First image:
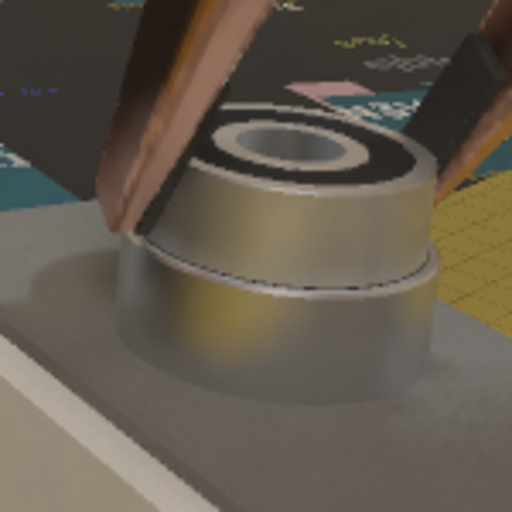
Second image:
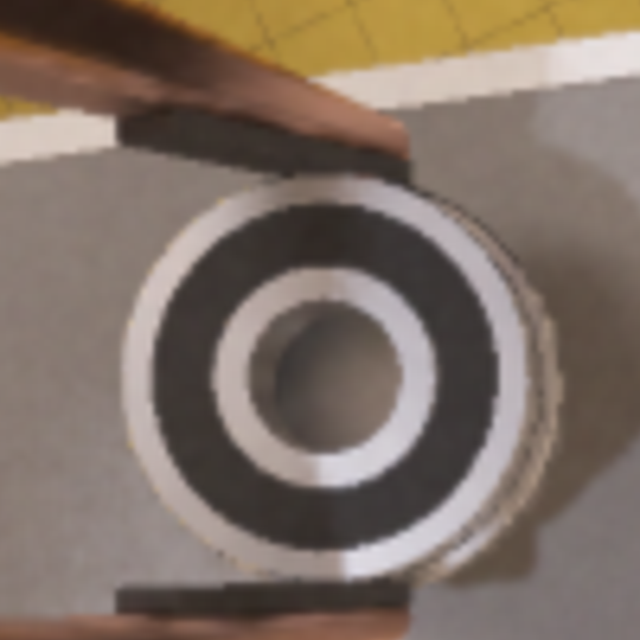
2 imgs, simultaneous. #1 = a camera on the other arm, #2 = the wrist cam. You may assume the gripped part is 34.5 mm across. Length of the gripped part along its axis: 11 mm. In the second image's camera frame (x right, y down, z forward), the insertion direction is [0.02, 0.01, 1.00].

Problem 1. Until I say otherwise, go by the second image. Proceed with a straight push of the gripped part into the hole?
Yes. It's lined up and straight, so slide it straight in.
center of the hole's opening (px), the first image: [280, 232]
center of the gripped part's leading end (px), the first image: [280, 231]
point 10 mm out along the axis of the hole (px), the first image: [289, 152]
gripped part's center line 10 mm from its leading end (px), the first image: [289, 151]
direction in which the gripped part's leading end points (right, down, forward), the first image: [-0.08, 0.98, 0.18]
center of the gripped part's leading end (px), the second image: [346, 386]
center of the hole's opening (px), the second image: [347, 386]
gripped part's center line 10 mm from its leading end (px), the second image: [326, 377]
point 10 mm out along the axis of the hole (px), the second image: [326, 378]
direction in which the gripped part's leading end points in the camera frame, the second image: [0.02, 0.01, 1.00]
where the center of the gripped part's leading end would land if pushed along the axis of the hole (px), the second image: [347, 386]
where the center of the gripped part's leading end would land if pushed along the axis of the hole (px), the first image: [280, 232]
